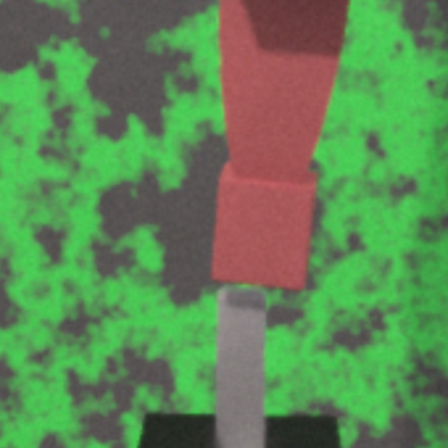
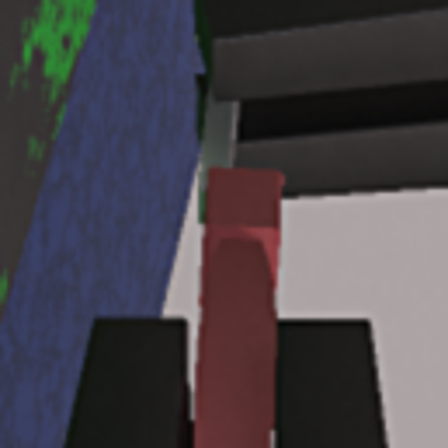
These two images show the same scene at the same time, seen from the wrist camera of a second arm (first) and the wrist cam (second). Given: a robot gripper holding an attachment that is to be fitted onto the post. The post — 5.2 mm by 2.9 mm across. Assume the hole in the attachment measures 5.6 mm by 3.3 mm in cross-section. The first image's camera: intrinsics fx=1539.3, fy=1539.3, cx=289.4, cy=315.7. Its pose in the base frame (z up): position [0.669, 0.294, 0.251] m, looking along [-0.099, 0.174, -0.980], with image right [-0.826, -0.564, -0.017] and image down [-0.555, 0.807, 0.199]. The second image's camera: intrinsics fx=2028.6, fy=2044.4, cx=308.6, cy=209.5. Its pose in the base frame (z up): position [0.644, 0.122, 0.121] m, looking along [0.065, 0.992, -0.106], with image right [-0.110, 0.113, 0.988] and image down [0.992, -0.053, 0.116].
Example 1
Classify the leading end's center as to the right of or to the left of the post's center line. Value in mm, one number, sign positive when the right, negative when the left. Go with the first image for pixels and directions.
2

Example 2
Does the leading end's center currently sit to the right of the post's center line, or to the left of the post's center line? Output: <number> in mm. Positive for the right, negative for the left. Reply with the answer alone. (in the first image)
2

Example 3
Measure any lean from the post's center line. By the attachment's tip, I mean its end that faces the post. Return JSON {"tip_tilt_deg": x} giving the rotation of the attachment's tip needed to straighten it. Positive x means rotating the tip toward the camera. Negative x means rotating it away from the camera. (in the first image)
{"tip_tilt_deg": 2}

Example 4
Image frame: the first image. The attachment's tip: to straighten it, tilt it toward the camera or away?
Toward, by 2°.

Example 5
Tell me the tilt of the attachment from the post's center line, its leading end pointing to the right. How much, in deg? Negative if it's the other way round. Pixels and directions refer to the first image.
-5

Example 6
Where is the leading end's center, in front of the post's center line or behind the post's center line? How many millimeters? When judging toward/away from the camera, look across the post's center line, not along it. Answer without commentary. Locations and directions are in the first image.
3 mm in front
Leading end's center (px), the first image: [260, 275]
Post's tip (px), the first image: [241, 288]
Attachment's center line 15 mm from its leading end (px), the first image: [273, 135]
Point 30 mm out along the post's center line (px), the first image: [243, 4]
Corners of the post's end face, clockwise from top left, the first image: [224, 286], [259, 286], [259, 291], [223, 290]
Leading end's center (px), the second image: [242, 208]
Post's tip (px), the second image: [212, 208]
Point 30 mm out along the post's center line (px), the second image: [191, 412]
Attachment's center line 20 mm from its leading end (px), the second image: [236, 326]
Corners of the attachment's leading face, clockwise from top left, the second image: [207, 164], [282, 169], [276, 252], [202, 247]
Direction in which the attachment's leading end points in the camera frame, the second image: [0.00, -0.53, 0.85]
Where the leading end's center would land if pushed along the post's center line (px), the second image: [243, 193]
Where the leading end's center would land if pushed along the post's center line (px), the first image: [259, 298]

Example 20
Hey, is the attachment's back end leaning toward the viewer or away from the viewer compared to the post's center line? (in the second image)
Toward
